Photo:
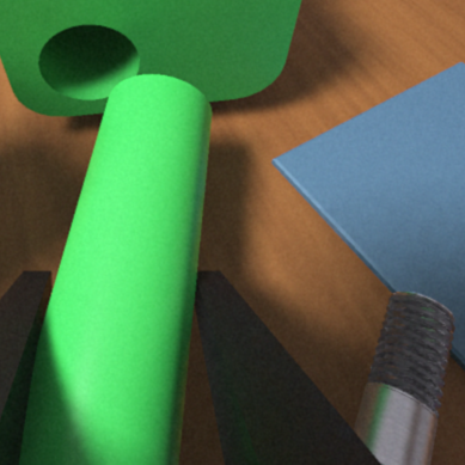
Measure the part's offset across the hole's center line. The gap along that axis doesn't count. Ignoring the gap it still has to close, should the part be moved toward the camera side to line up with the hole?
Yes
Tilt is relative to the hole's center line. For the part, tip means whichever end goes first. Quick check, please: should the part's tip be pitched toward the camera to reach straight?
No
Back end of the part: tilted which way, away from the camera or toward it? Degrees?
Away from the camera, 2°
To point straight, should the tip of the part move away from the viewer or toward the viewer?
away
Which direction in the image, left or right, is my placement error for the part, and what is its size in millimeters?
Right, 15 mm
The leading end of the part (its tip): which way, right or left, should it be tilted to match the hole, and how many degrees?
Left, 16°
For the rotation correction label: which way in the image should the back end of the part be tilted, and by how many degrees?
Right, 16°
